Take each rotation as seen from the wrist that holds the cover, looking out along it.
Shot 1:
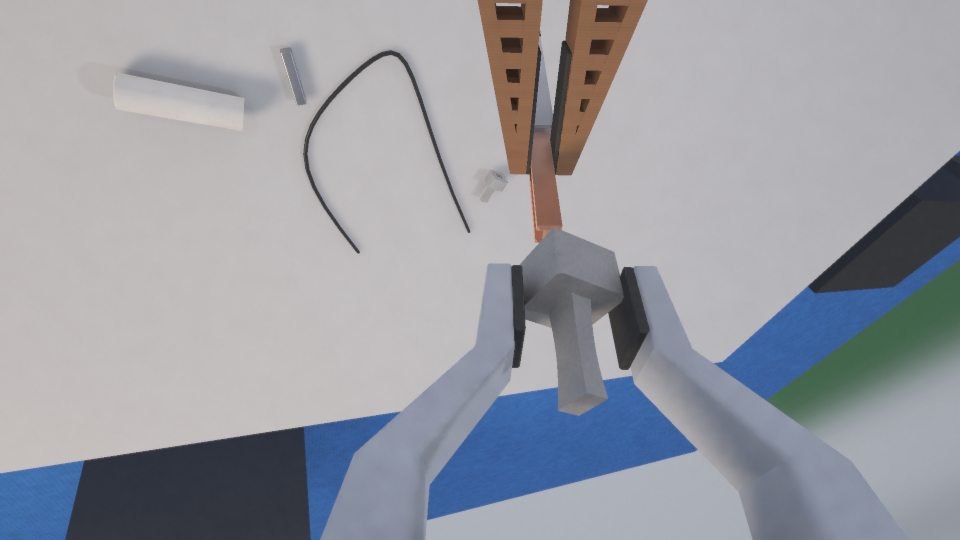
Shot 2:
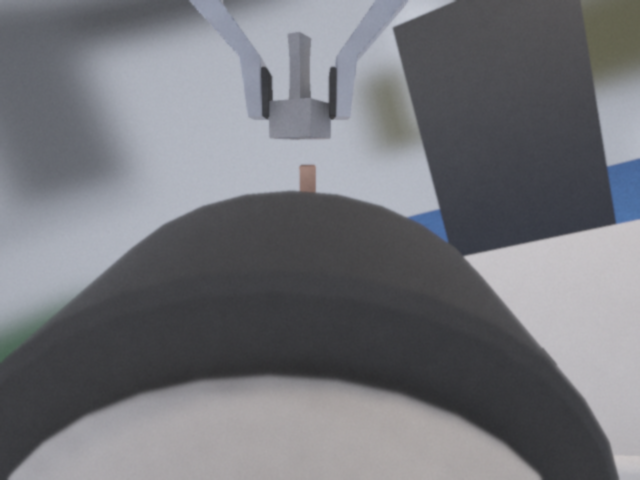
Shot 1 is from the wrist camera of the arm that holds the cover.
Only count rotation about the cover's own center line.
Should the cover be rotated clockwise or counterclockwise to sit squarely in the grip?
counterclockwise
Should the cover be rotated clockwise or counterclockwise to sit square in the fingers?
counterclockwise
